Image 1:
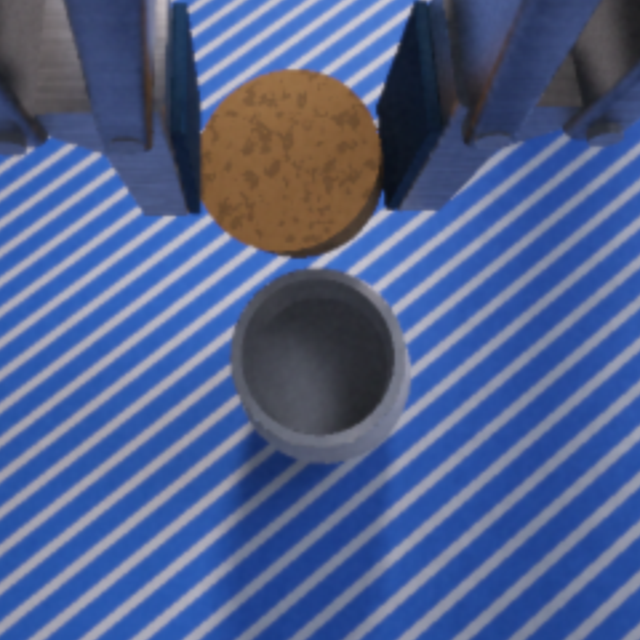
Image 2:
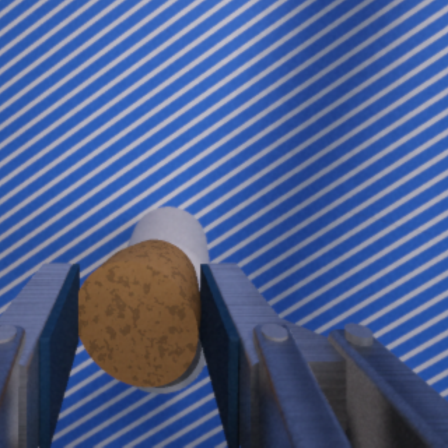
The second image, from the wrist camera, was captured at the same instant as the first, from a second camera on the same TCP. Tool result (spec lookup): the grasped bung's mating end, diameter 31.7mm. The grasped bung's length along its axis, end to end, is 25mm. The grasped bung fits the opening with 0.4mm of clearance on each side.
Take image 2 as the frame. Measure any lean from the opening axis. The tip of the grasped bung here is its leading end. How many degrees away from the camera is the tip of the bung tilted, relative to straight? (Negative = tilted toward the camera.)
-3.8°
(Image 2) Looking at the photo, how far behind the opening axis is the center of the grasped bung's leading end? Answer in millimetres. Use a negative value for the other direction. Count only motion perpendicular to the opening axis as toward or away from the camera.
-31.2
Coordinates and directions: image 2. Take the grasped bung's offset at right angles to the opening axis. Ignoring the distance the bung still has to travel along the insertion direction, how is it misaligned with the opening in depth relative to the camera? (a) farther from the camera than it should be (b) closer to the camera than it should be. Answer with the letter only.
b
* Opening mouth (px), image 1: (317,354)
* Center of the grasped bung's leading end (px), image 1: (315,193)
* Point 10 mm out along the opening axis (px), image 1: (315,349)
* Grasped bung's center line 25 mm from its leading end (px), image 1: (285,157)
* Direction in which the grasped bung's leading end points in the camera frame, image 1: [0.27, 0.27, 0.92]
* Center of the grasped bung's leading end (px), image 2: (158,277)
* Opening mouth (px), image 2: (156,343)
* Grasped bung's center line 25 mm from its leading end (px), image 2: (133,323)
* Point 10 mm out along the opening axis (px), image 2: (153,362)
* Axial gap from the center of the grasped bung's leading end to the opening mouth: 14.4 mm
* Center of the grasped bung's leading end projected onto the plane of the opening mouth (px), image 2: (161,259)
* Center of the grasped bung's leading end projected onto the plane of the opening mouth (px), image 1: (318,212)
